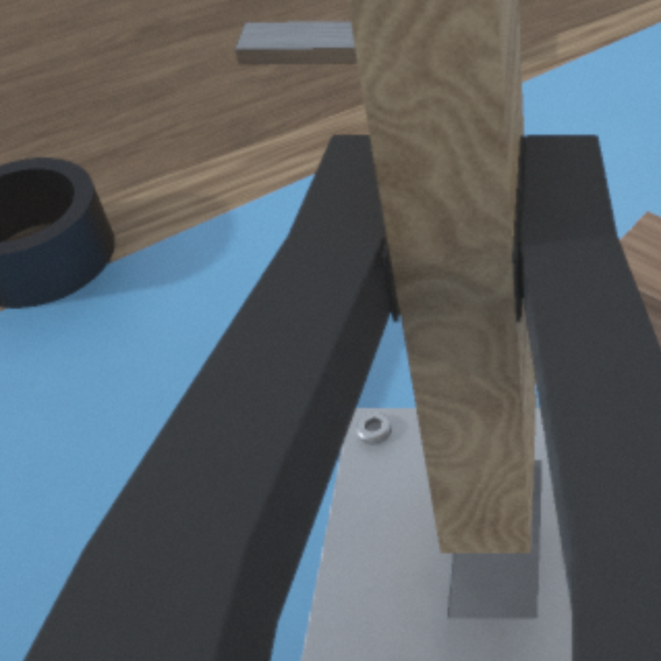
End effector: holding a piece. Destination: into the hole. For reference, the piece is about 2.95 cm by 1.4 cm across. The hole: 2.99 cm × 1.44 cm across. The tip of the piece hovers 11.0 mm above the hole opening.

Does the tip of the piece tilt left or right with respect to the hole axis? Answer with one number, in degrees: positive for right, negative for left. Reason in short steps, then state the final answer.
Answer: Tip at (491, 472)
50 mm back along its center line: (470, 258)
If it were straight, that would be at (468, 257)
The difference has a component of 2.0 px right
At about 7.53 px/mm, that's 2.0 / 7.53 = 0.3 mm
Its rear end leans asin(0.3 / 50) = 0° that way
Answer: 0

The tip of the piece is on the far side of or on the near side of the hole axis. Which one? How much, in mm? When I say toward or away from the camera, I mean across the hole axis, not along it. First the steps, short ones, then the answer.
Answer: Tip at (491, 472), hole at (497, 534)
Gap along the axis ≈ 11.0 mm
Pushed straight in, it lands at (495, 508)
Its miss has a component of 25.6 px to the far side
Scale that way ≈ 5.16 px/mm
Offset = 25.6 / 5.16 = 5.0 mm
Answer: far side, 5.0 mm

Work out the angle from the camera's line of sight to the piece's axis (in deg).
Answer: 34°

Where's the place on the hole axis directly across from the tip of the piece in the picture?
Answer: (493, 498)
